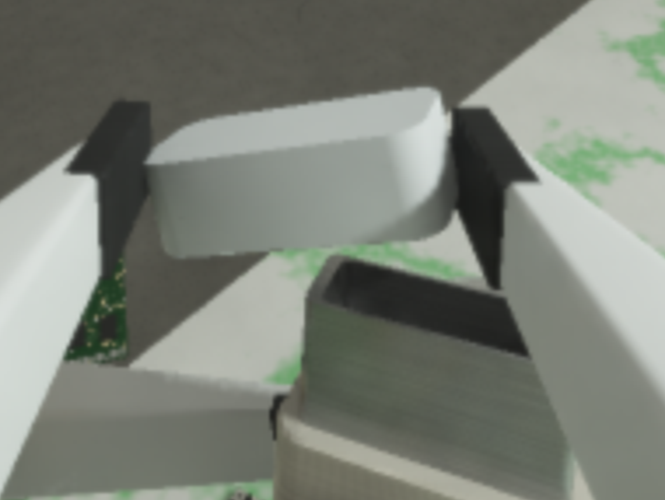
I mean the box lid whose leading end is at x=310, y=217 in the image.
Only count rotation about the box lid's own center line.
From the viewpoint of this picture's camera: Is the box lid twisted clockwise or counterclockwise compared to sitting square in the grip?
Clockwise
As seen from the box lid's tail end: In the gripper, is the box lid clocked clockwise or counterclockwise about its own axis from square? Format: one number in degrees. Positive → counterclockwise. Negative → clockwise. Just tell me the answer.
-18.6
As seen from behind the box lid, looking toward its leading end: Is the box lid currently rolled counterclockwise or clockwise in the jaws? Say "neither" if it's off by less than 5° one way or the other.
Clockwise
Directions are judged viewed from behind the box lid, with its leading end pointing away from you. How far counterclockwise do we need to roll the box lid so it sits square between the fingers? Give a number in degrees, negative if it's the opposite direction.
18.6
